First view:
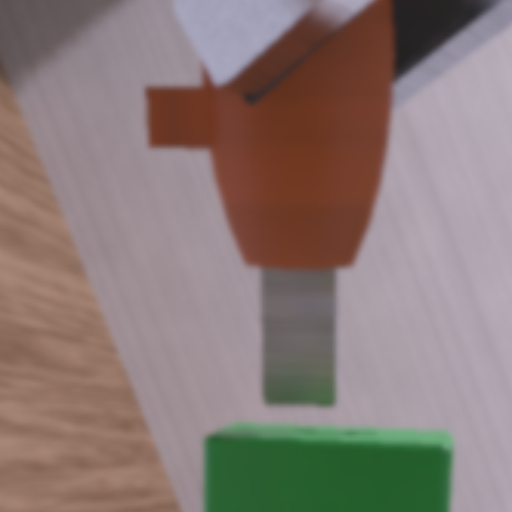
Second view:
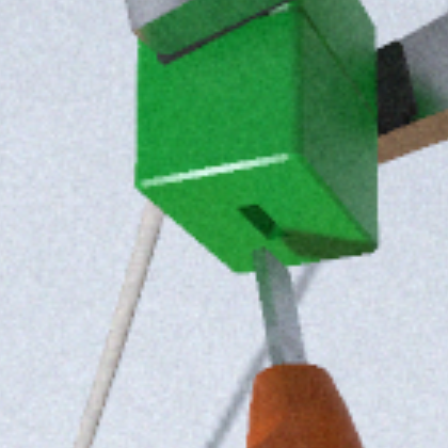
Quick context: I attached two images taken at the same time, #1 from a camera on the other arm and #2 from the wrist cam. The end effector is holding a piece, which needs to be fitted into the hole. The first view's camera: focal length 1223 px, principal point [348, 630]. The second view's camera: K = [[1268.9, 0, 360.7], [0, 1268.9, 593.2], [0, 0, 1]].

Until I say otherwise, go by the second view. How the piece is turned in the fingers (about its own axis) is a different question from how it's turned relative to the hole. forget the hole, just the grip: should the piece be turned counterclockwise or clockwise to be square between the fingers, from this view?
clockwise

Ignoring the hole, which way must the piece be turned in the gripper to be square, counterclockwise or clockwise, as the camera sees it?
It must be turned clockwise in the gripper.

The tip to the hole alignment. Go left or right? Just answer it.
Left

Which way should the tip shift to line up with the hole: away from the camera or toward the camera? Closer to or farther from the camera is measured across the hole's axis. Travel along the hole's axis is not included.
Toward

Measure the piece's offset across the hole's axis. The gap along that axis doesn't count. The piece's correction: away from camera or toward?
Toward the camera.

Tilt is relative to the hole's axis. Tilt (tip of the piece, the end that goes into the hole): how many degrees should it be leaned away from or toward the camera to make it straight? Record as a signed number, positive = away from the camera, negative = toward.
-3°

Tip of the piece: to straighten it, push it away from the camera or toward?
Toward

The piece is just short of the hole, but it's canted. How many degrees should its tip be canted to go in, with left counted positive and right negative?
-9°

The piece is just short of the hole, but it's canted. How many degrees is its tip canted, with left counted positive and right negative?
+9°

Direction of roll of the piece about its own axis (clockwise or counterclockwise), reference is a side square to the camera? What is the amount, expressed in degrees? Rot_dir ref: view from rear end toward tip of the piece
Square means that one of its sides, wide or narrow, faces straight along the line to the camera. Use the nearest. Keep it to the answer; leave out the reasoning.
18 deg counterclockwise

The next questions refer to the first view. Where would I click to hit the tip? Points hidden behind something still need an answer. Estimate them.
[300, 404]

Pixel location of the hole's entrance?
[334, 432]

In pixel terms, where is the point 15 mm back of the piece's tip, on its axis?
[298, 227]

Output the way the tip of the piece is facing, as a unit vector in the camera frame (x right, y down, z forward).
[-0.01, 0.92, 0.40]

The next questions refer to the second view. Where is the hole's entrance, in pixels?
[263, 222]

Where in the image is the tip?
[271, 261]

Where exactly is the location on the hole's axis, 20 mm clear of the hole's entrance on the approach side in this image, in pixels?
[263, 434]

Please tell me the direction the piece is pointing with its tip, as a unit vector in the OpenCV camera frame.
[-0.18, -0.97, 0.19]

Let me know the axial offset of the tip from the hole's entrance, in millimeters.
2

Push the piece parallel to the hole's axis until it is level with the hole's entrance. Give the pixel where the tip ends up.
[271, 237]

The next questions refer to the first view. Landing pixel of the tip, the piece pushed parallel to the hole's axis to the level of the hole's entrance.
[299, 430]

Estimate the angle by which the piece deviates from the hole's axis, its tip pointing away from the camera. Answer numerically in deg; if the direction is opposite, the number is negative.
+10

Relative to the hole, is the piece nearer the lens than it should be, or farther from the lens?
Farther

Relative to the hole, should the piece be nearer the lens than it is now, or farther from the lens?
Nearer
